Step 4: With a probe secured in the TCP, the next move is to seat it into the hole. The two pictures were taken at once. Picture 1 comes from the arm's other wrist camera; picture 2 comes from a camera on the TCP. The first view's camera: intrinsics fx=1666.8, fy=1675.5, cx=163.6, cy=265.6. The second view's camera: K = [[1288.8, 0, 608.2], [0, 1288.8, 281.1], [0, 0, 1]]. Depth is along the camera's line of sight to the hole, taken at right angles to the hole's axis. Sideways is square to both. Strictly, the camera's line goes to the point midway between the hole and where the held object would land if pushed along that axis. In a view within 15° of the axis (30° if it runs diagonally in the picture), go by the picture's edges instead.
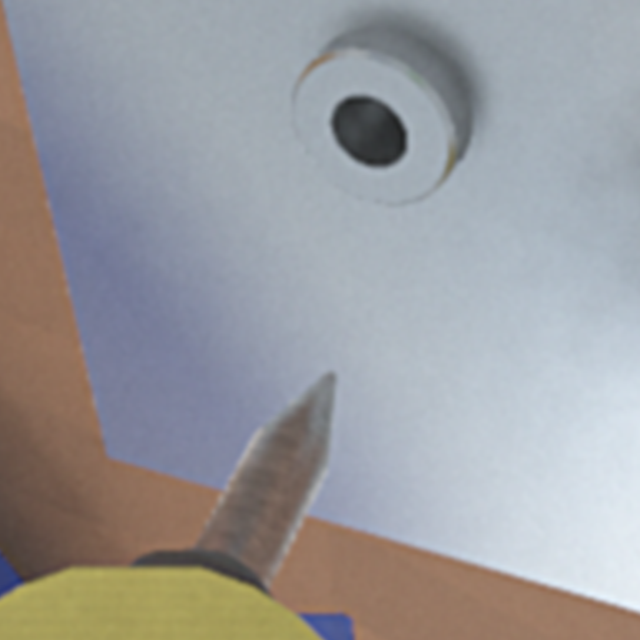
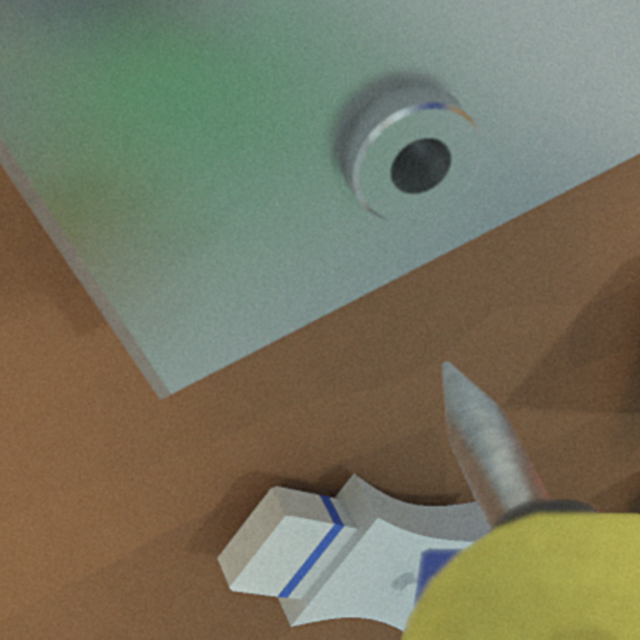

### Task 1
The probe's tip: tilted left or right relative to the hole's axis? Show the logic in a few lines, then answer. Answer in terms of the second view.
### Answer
Tip at [446, 365]
10 mm back along its center line: [494, 462]
If it were straight, that would be at [508, 458]
The difference has a component of 13.2 px left
At about 15.05 px/mm, that's 13.2 / 15.05 = 0.9 mm
Its tail end leans asin(0.9 / 10) = 5° that way, so its tip points right
Final answer: Right
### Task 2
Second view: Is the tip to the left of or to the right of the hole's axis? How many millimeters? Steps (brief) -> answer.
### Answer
Tip at [446, 365], hole at [421, 166]
Gap along the axis ≈ 22.3 mm
Pushed straight in, it lands at [334, 197]
Its miss has a component of 88.3 px left
Scale that way ≈ 11.92 px/mm
Offset = 88.3 / 11.92 = 7.4 mm
Final answer: 7.4 mm left
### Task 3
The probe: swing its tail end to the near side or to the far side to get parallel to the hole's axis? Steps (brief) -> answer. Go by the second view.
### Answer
Tip at [446, 365]
10 mm back along its center line: [494, 462]
If it were straight, that would be at [508, 458]
The difference has a component of 4.5 px to the near side
At about 8.86 px/mm, that's 4.5 / 8.86 = 0.5 mm
Its tail end leans asin(0.5 / 10) = 3° that way, so its tip points to the far side
Final answer: Far side
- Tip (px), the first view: [331, 374]
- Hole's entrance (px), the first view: [369, 132]
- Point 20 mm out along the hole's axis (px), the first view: [226, 307]
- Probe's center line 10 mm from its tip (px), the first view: [266, 501]
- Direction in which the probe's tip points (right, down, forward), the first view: [0.41, -0.61, 0.68]
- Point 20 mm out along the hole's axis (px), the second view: [528, 306]
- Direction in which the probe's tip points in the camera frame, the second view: [-0.41, -0.61, 0.68]
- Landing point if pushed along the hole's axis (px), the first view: [480, 164]
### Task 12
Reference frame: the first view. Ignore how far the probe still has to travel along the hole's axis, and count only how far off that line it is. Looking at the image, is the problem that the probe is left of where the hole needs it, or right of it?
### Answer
It's right of it.
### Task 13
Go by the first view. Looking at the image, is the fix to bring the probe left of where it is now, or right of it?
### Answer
The fix is to bring it left.
